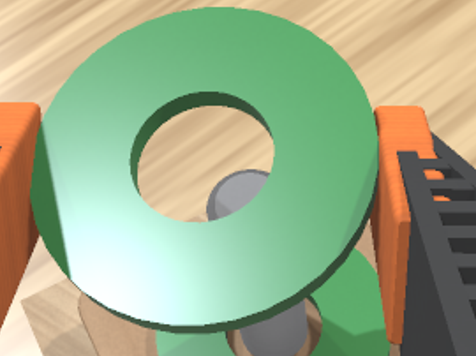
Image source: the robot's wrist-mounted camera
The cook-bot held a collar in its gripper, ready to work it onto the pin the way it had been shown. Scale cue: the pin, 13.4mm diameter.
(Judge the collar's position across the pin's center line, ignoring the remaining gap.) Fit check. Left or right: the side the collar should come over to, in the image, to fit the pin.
Right
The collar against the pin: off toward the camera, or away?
toward the camera
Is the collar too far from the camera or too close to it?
Too close to the camera, by 5 mm.
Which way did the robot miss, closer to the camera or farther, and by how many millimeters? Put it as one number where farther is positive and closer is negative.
-5 mm
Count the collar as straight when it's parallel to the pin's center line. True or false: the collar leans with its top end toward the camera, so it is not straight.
True
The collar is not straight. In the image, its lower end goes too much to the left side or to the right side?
right
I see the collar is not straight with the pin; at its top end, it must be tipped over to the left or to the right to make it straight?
It must be tipped to the right.
